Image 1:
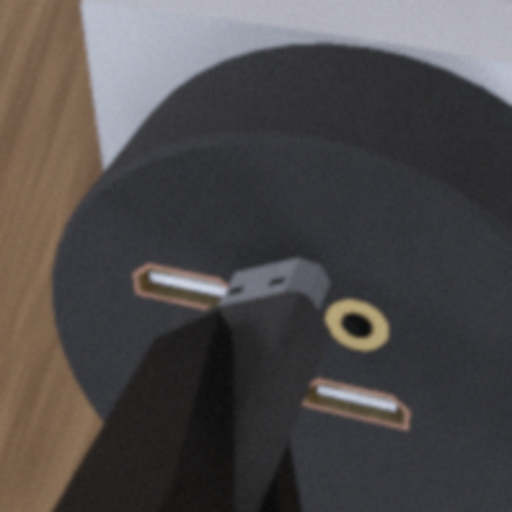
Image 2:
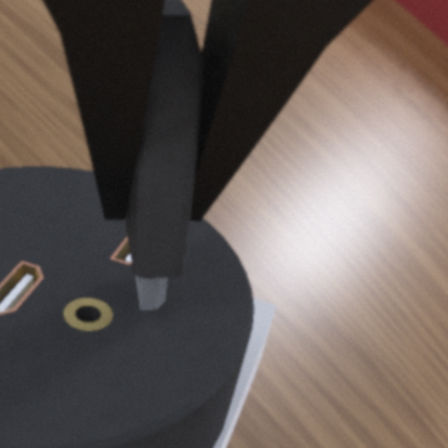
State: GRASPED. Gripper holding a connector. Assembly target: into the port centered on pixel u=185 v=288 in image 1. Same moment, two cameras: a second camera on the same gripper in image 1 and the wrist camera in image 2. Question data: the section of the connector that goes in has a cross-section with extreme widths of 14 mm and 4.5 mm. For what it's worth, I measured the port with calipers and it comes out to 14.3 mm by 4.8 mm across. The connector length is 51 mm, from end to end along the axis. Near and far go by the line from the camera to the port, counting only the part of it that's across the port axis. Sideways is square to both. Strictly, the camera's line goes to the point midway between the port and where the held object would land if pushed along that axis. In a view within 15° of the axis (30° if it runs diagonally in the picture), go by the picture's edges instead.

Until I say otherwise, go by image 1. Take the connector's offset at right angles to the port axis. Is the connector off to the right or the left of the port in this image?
The right

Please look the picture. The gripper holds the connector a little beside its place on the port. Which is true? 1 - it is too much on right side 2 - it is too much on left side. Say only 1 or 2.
1

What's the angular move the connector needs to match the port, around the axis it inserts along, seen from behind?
28 degrees clockwise

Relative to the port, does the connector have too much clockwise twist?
No.

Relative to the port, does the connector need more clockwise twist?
Yes.

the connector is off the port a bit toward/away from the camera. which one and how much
toward, 12.3 mm

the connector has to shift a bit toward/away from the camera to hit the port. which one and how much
away, 12.3 mm

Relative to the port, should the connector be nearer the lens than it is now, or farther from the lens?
Farther
